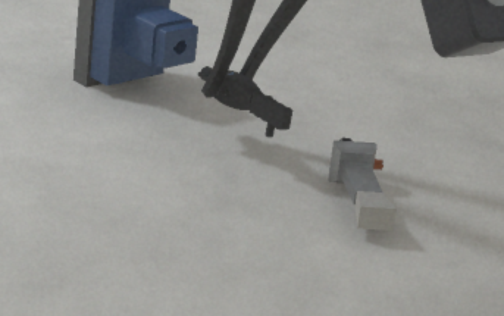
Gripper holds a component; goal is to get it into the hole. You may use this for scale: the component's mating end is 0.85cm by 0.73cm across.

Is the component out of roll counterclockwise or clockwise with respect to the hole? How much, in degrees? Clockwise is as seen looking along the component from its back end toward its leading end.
Unclear from this view: probably between 13 deg clockwise and 17 deg counterclockwise. I'd look again from closer, or from another side.

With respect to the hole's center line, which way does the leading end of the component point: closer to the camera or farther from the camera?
Farther

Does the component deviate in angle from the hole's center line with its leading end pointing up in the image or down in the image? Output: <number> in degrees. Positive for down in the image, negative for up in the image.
-3

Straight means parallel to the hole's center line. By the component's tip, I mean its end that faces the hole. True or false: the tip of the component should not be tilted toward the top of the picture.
True
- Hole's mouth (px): [181, 47]
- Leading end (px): [205, 73]
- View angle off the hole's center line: 46 deg
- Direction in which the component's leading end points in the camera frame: [-0.50, -0.30, 0.81]
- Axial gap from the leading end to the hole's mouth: 24.0 mm
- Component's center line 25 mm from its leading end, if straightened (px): [239, 90]
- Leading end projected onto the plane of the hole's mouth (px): [174, 57]
